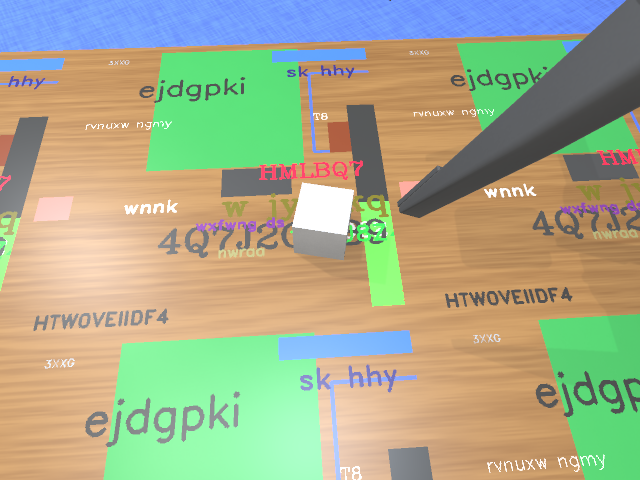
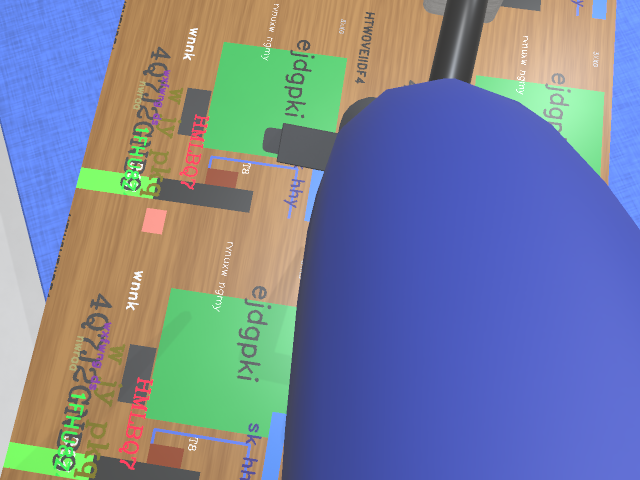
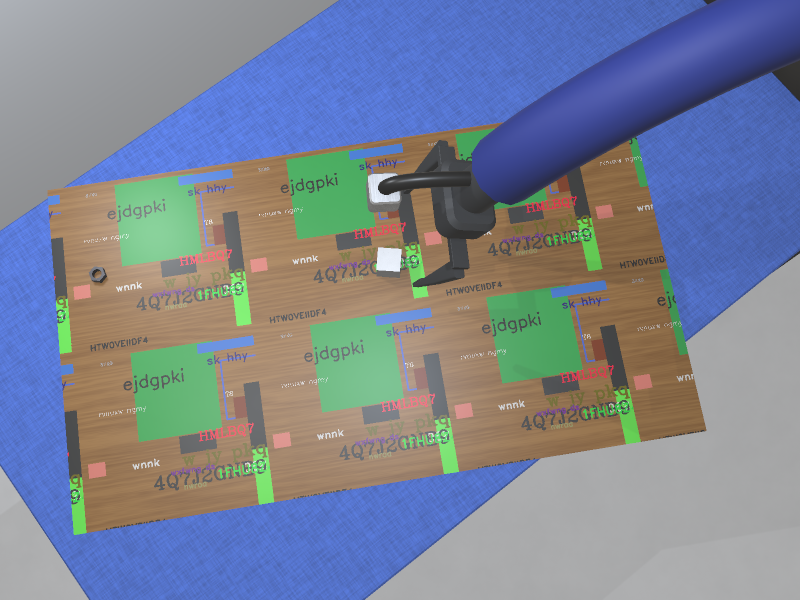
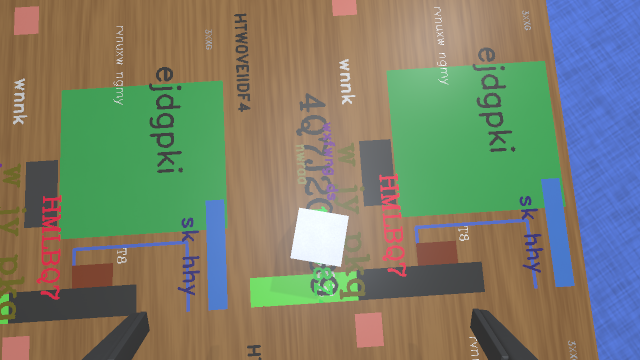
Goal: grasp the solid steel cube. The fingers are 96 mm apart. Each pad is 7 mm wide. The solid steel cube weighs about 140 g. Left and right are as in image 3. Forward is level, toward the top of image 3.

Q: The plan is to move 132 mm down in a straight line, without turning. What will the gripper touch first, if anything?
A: The table
